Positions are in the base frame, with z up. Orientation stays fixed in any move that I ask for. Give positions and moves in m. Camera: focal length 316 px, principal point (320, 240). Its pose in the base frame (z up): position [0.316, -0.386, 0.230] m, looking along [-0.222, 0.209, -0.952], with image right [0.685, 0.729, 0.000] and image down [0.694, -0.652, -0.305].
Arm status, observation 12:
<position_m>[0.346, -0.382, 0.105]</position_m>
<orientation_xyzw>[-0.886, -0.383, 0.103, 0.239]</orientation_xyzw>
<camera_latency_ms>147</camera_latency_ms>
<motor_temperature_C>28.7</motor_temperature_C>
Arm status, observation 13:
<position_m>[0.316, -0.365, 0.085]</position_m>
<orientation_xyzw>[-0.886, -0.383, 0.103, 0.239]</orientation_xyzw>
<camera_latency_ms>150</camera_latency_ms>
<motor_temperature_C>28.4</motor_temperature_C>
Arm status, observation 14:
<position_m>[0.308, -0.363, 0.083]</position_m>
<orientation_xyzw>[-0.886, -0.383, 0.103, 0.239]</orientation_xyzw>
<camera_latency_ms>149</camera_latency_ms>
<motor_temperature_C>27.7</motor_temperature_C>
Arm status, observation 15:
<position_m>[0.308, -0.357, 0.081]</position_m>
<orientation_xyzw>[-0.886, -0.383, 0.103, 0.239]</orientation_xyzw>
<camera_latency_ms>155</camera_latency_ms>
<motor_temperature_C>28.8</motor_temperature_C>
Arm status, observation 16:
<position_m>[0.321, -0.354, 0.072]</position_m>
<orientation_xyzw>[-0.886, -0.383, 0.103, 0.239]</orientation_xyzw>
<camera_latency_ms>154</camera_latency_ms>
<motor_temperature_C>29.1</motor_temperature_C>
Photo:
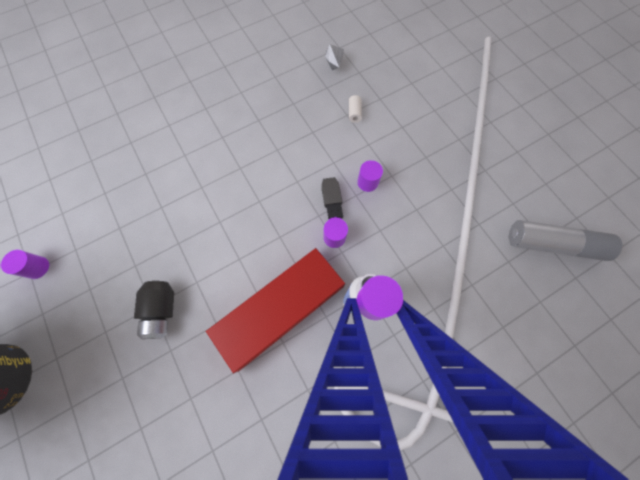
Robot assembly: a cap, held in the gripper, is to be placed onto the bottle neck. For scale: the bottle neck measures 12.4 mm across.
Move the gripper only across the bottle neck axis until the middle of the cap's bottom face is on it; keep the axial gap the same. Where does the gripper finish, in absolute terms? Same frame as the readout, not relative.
[0.314, -0.348, 0.072]
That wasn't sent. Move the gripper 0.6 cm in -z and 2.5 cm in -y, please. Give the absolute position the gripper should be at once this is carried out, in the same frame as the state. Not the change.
[0.321, -0.379, 0.066]
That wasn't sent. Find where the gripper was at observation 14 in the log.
[0.308, -0.363, 0.083]
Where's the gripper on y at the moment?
-0.354 m
